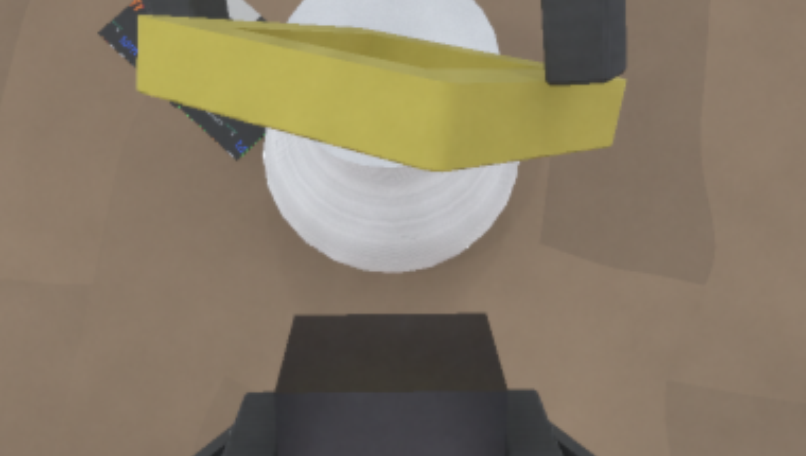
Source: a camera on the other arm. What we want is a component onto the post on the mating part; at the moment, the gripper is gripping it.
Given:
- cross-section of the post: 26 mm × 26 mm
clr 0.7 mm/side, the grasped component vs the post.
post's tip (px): [390, 349]
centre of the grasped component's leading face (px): [385, 120]
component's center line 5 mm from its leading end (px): [391, 77]
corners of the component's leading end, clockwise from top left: [128, 90], [353, 86], [616, 147], [436, 174]
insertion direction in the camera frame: [0.01, 0.91, 0.42]
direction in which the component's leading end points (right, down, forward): [-0.14, 0.90, 0.41]
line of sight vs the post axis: 69°
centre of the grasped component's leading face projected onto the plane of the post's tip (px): [388, 319]
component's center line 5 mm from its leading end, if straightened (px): [385, 77]
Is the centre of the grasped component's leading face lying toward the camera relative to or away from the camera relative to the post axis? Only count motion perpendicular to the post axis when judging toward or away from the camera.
away
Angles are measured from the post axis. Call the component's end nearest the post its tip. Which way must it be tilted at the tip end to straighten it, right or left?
right
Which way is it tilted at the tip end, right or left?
left
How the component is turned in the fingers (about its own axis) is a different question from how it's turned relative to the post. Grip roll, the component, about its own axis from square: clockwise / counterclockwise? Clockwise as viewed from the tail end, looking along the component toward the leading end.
clockwise
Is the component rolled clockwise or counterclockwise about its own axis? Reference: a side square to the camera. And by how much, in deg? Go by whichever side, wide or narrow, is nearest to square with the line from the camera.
clockwise, 35°
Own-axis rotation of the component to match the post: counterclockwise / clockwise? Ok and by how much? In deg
counterclockwise, 36°
